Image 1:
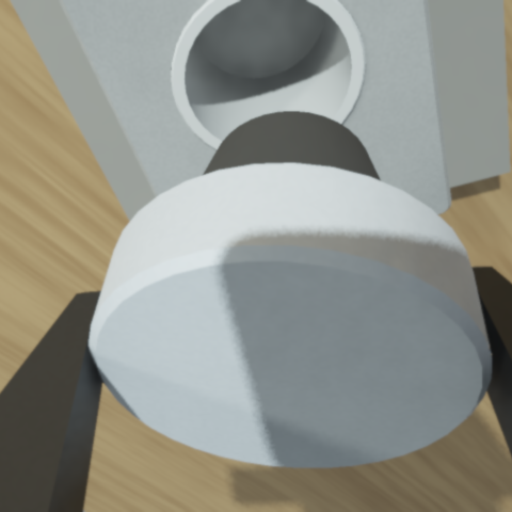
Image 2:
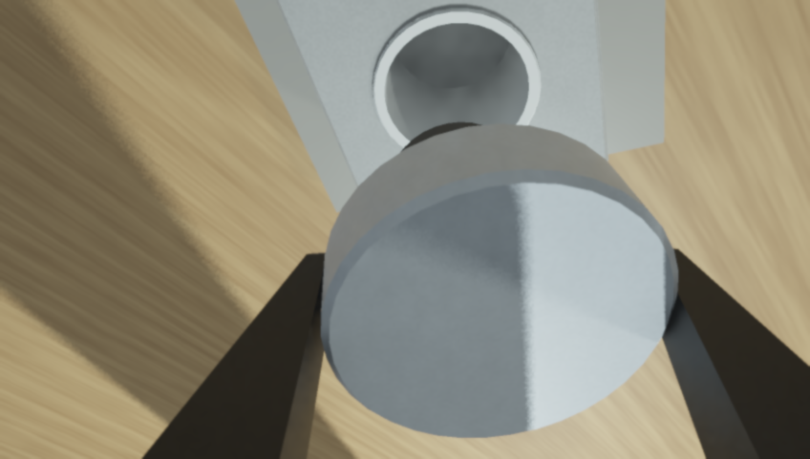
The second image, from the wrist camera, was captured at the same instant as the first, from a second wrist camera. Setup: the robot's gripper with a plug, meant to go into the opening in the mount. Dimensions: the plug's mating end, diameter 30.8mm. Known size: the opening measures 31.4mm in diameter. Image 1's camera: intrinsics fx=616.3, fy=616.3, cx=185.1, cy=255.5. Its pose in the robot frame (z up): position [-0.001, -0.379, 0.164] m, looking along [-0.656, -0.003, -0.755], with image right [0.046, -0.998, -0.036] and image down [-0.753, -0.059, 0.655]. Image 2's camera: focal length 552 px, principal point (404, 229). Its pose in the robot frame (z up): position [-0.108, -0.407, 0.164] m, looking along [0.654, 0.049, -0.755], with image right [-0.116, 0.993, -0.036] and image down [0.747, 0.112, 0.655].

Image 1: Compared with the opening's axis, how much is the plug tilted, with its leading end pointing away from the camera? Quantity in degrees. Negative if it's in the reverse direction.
-5
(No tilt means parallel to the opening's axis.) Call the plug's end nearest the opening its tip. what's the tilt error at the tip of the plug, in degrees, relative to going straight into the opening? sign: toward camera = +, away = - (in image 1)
+5°
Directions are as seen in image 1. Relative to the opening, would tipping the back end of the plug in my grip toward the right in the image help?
Yes
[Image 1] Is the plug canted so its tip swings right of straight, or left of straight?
Right
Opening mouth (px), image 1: (267, 79)
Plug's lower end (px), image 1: (289, 177)
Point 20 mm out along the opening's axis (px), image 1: (274, 132)
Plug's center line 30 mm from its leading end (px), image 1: (280, 345)
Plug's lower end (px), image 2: (455, 185)
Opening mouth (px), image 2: (456, 94)
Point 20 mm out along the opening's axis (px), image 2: (459, 144)
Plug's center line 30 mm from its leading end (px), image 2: (492, 302)
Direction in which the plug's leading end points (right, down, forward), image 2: [-0.08, -0.56, 0.82]
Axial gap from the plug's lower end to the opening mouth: 33.2 mm
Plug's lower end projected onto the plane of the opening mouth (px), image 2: (450, 94)
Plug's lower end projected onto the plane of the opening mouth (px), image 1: (273, 79)
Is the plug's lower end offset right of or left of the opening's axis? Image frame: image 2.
Left
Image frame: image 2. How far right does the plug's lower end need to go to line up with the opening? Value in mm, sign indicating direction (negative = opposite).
1.2
